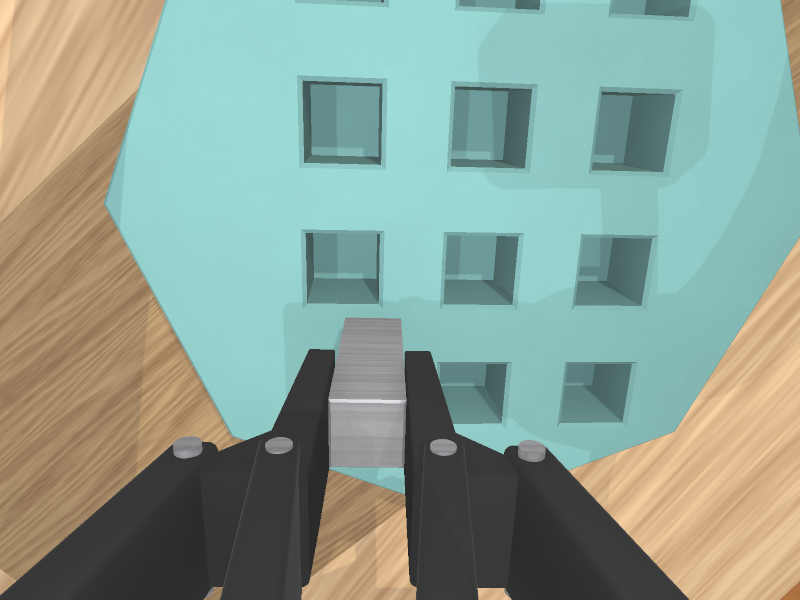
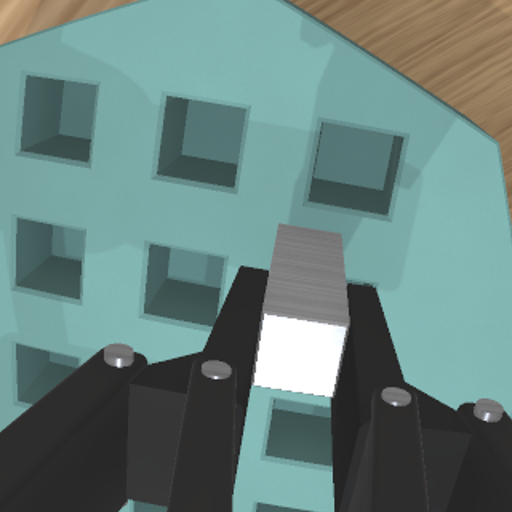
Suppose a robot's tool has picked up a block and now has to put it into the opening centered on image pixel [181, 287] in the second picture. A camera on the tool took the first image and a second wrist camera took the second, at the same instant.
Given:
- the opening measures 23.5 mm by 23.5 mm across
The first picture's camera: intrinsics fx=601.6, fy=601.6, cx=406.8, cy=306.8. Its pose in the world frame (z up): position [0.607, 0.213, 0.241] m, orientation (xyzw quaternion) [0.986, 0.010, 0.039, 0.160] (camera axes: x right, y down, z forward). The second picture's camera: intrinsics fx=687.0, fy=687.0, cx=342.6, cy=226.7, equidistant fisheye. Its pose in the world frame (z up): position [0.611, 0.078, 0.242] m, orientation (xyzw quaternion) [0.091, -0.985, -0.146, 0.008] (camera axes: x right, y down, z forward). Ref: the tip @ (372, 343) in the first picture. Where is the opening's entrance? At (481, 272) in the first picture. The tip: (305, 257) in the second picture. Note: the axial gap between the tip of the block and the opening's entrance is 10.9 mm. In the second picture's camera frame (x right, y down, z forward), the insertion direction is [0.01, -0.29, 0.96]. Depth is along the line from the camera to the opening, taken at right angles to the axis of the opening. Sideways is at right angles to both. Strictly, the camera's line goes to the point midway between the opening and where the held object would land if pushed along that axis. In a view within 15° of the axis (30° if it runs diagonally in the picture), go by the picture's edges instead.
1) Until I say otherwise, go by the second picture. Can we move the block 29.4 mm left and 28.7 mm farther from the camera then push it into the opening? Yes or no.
No. Swing the block's back end 3 degrees left, pivoting on its tip. Then make that move, and guide it straight in.
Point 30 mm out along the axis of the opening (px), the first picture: (501, 299)
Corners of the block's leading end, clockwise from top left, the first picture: (347, 318), (399, 319), (397, 367), (347, 366)
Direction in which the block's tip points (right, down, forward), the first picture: [-0.03, -0.31, 0.95]
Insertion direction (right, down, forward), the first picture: [-0.07, -0.32, 0.95]
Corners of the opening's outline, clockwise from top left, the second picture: (148, 244), (223, 259), (214, 329), (142, 314)
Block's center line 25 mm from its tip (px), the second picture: (302, 292)
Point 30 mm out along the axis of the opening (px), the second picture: (156, 329)
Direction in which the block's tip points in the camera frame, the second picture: [-0.03, -0.31, 0.95]
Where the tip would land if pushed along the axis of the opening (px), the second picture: (307, 244)
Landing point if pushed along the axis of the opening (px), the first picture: (372, 331)
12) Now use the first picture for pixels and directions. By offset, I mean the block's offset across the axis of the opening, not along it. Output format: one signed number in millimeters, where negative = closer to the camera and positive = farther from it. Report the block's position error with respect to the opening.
7.4
